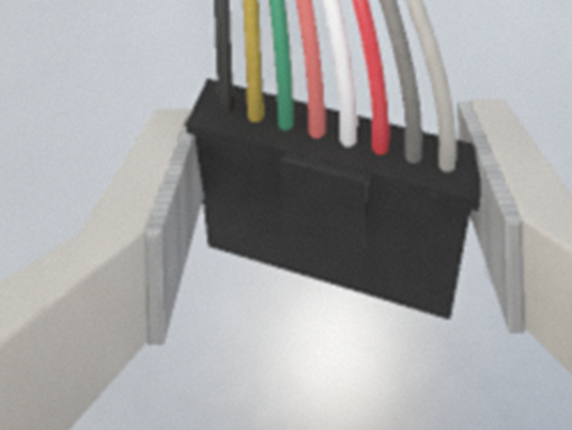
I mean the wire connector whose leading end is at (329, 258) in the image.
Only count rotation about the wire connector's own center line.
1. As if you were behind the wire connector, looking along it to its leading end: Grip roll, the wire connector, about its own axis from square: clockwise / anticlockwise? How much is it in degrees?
Clockwise, 16°
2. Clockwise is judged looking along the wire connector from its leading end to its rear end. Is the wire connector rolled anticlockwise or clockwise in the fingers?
Anticlockwise
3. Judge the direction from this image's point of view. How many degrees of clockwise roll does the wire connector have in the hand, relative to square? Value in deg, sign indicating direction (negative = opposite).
16
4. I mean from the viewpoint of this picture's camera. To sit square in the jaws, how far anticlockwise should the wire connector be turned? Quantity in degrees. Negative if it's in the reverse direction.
16
